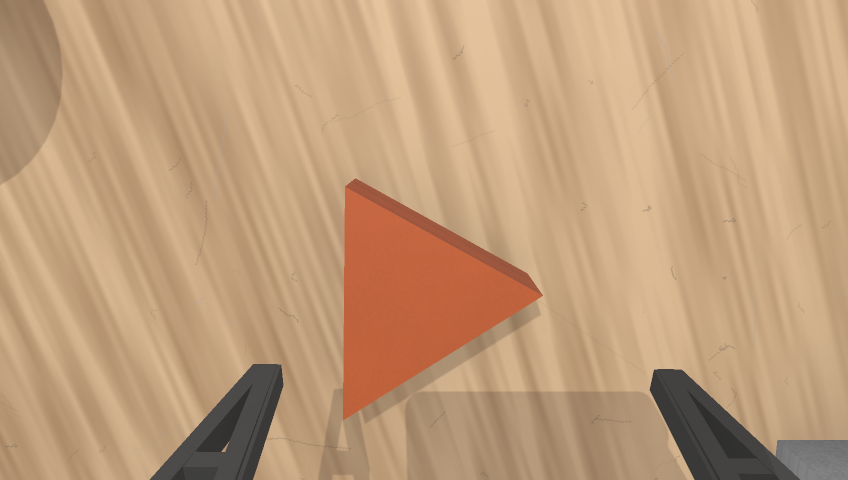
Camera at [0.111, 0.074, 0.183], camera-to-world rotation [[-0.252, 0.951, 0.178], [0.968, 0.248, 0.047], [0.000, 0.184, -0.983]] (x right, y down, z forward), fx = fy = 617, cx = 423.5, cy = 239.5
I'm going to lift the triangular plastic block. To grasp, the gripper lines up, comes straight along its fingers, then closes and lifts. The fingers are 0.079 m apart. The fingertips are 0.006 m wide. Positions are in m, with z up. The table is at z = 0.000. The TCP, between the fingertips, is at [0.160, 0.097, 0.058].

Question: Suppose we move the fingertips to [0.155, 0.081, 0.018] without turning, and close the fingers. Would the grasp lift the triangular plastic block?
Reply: Yes.

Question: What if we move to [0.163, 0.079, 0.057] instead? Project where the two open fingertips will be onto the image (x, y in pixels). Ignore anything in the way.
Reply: [200, 364] and [566, 369]

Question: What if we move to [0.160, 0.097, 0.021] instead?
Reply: [313, 320] and [602, 324]
